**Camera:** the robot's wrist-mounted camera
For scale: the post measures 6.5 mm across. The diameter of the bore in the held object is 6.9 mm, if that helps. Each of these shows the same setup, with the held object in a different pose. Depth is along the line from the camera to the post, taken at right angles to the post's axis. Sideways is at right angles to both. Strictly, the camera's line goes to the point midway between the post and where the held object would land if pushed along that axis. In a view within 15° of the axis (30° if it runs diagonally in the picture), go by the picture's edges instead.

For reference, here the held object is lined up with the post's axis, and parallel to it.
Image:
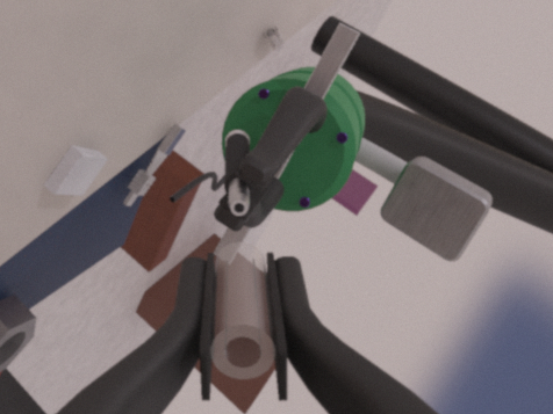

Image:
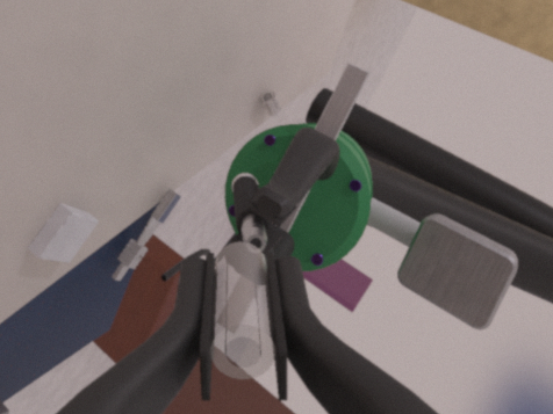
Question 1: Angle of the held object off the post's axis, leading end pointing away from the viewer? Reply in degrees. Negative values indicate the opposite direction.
-10

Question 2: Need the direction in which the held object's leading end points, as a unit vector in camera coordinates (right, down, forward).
[0.04, -0.24, 0.97]

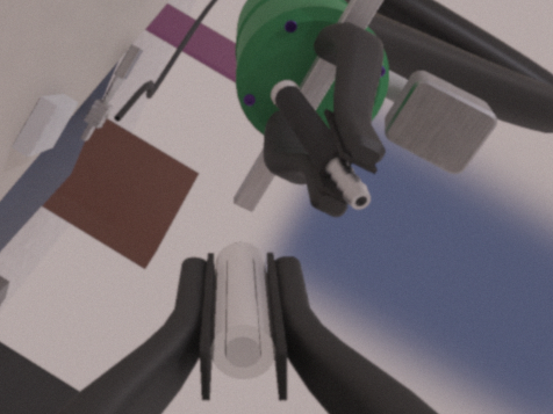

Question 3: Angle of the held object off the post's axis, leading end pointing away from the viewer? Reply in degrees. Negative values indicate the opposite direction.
19

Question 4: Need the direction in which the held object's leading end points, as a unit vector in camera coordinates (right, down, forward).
[0.04, -0.24, 0.97]

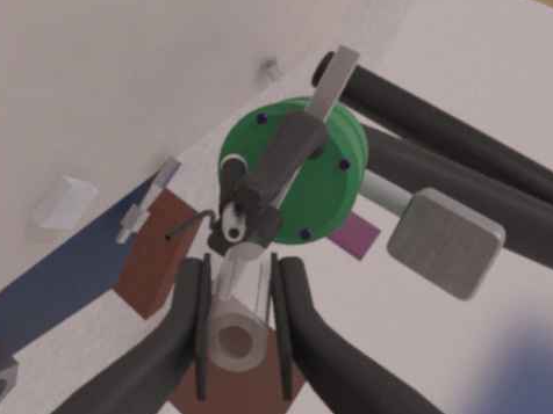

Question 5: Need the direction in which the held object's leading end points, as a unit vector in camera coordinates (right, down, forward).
[0.16, -0.16, 0.97]

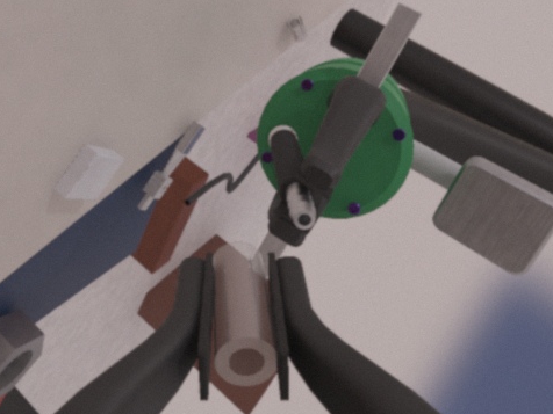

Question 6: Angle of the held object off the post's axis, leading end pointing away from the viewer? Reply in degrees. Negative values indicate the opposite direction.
-6

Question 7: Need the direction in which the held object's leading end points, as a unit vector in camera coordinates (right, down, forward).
[-0.01, -0.33, 0.94]
